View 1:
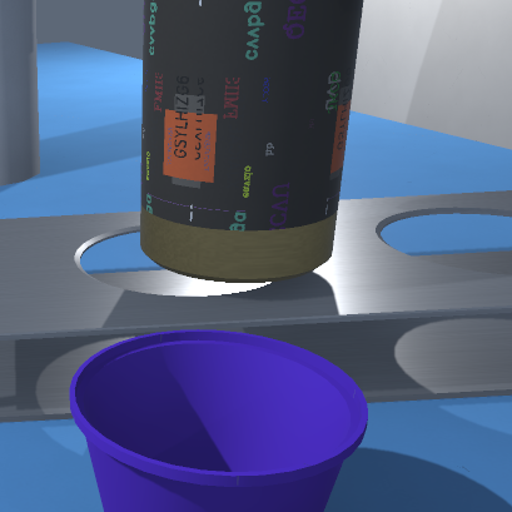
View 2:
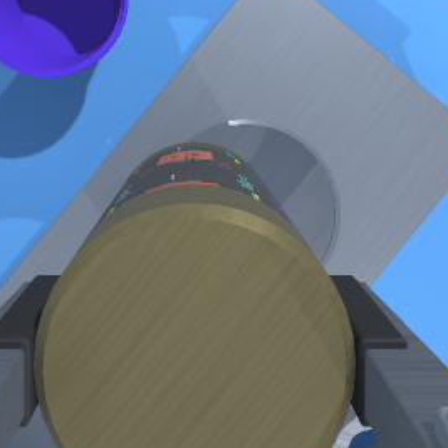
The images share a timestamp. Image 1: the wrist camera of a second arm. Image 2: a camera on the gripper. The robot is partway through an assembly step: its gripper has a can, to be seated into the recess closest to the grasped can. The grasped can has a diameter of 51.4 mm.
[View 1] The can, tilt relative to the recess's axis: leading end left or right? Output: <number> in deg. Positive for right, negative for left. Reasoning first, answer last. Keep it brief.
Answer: Leading end at [233, 251]
50 mm back along its center line: [245, 65]
If it were straight, that would be at [243, 65]
The difference has a component of 1.9 px right
At about 4.1 px/mm, that's 1.9 / 4.1 = 0.5 mm
Its rear end leans asin(0.5 / 50) = 1° that way, so its leading end points left
=> -1
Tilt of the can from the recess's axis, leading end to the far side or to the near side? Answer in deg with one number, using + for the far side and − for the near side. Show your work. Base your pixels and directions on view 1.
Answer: If it were straight, the can would be seen about 71° from end-on
It's seen about 70° from end-on
Its rear end leans 71 - 70 = 1° to the near side, so its leading end points to the far side
=> 1
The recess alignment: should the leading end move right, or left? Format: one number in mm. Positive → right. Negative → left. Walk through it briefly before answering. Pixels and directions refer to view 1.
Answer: Leading end at [233, 251], recess at [181, 254]
Gap along the axis ≈ 5.1 mm
Pushed straight in, it lands at [232, 268]
Its miss has a component of 50.9 px right
Scale that way ≈ 3.55 px/mm
Offset = 50.9 / 3.55 = 14.3 mm
=> -14.3
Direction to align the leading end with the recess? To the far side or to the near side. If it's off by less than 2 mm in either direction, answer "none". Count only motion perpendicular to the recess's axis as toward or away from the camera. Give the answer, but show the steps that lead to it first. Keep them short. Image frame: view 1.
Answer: View 1: leading end at [233, 251], recess at [181, 254]
View 2: leading end at [194, 220], recess at [246, 214]
Let g be the gap along the axis, d the offset away from view 1's camera, and s the offset to the right in view 1
s ≈ 14.4 mm
In view 1 it looks 1.3 mm out along the axis: 0.94 g + 0.34 d - 0.01 s = 1.3
In view 2 it looks -5.1 mm out along the axis: 0.25 g + 0.95 d + 0.21 s = -5.1
Solving: g = 5.1 mm, d = -9.9 mm
=> far side
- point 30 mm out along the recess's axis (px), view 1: [184, 154]
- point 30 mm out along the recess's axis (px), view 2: [257, 239]
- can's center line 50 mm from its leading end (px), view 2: [194, 270]
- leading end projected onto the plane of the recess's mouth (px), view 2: [194, 216]
